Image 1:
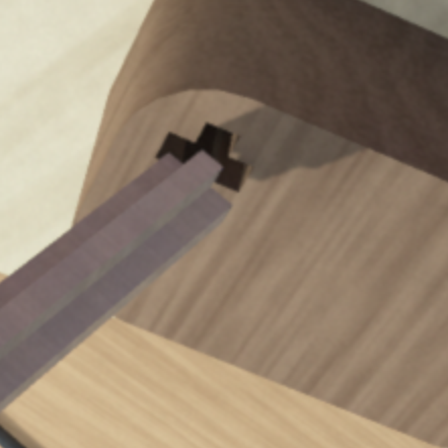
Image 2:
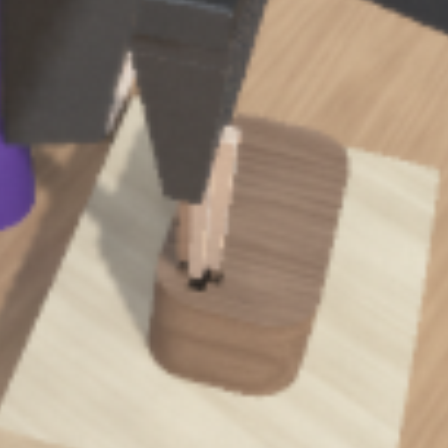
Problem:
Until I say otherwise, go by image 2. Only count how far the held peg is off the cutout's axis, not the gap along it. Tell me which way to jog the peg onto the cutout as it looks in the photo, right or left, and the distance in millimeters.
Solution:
Right, 0.7 millimeters
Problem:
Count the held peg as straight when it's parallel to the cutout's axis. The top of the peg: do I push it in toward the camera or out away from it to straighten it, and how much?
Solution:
Out away from the camera, 26 degrees
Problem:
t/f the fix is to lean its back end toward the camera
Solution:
false
